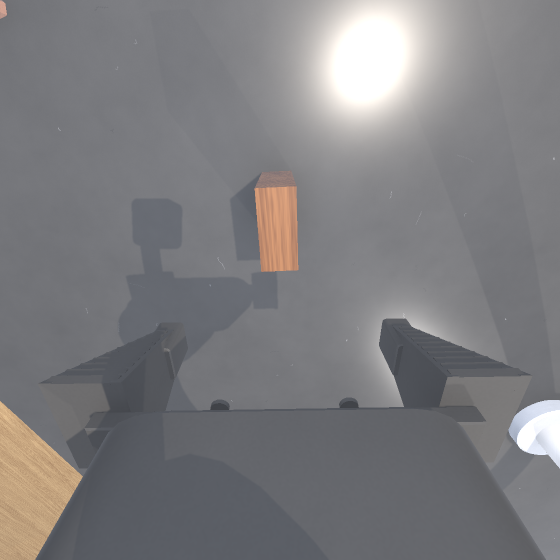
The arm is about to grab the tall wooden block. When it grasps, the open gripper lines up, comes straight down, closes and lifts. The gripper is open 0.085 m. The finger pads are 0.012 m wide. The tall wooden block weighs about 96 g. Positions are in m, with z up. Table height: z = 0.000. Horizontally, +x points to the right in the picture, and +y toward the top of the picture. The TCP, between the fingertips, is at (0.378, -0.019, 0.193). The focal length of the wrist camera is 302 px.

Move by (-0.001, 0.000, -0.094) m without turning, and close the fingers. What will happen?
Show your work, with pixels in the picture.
Open fingertips: (221, 258) and (339, 255)
Their height above the table: 0.098 m
Way in: clear.
Between the pads: nothing. They close 0.002 m short of it.
Answer: The fingers miss it, and close on air.

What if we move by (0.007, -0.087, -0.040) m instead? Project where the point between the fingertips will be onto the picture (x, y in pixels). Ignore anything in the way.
(292, 405)

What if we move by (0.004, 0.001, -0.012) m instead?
(291, 318)

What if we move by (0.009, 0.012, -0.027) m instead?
(300, 282)

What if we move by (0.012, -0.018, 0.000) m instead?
(308, 367)
